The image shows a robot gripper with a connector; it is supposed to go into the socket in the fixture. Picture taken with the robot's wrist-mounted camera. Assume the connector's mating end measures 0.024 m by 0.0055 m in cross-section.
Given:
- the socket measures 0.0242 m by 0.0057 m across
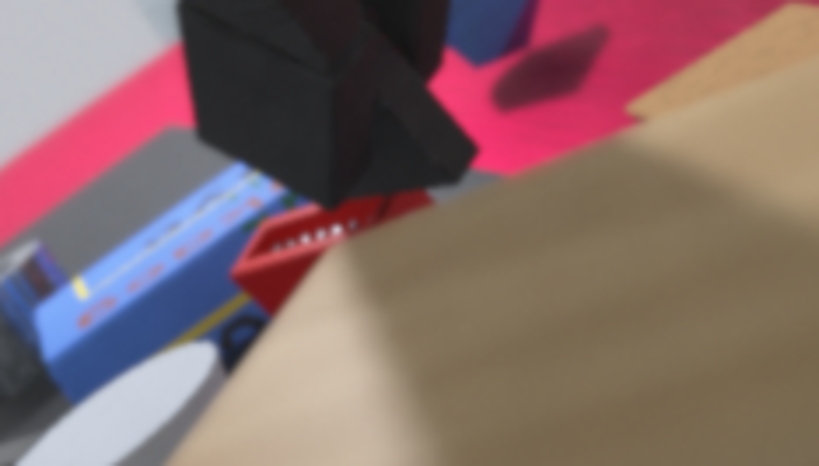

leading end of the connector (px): (399, 178)
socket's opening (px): (312, 226)
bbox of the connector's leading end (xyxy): [324, 148, 484, 205]
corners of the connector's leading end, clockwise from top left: (348, 171), (484, 148), (458, 187), (324, 205)
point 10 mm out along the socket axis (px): (252, 168)
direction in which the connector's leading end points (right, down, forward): [0.64, 0.61, 0.46]
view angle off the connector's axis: 67 degrees
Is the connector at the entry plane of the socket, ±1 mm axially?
yes
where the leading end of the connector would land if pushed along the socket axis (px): (403, 182)
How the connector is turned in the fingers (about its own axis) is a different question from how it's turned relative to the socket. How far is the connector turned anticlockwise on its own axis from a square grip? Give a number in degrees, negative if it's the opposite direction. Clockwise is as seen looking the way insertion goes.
+1
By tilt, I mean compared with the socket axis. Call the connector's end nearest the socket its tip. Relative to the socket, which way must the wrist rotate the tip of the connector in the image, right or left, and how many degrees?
Right, 2 degrees
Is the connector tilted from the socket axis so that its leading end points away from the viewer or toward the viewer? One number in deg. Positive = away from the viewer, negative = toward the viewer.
+2
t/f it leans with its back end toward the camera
true
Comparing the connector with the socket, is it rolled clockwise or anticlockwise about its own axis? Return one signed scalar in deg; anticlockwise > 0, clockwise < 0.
-7
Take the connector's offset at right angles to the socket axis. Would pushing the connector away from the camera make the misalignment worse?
No
